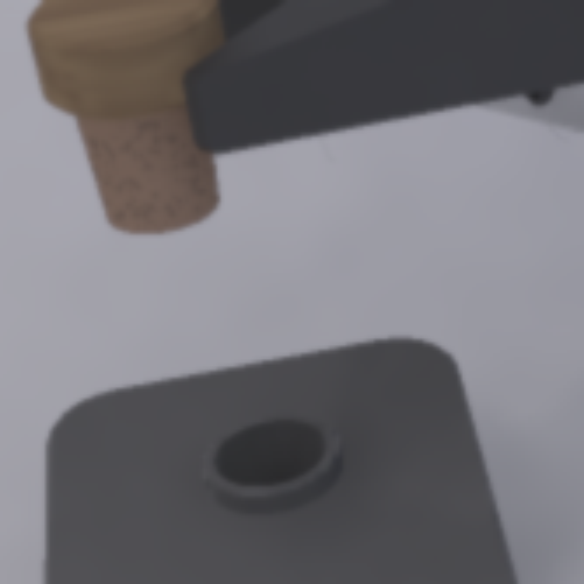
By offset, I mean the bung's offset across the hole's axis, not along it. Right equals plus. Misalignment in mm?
-6.8 mm
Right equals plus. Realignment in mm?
6.8 mm
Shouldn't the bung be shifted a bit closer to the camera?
No
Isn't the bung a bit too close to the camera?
Yes
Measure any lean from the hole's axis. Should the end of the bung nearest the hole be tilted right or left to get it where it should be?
right
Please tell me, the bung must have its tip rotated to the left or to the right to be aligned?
To the right.
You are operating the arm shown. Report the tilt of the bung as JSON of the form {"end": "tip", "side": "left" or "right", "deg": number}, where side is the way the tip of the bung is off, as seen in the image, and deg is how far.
{"end": "tip", "side": "left", "deg": 2}
